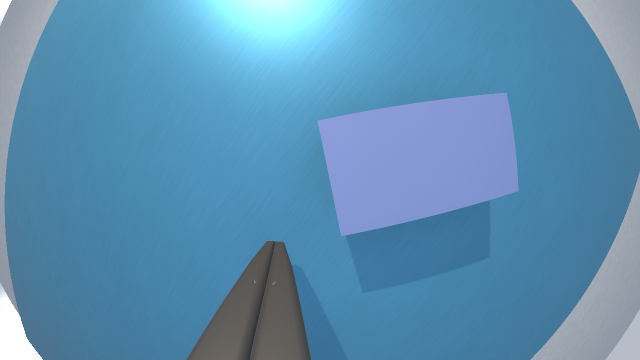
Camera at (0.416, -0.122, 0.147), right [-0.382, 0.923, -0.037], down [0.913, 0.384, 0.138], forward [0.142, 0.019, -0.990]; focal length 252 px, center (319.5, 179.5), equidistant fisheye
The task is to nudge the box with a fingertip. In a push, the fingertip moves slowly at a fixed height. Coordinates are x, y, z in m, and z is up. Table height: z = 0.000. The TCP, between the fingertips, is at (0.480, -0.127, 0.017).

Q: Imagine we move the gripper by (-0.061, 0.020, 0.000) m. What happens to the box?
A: It slides, and turns clockwise by about 5° (seen from above).
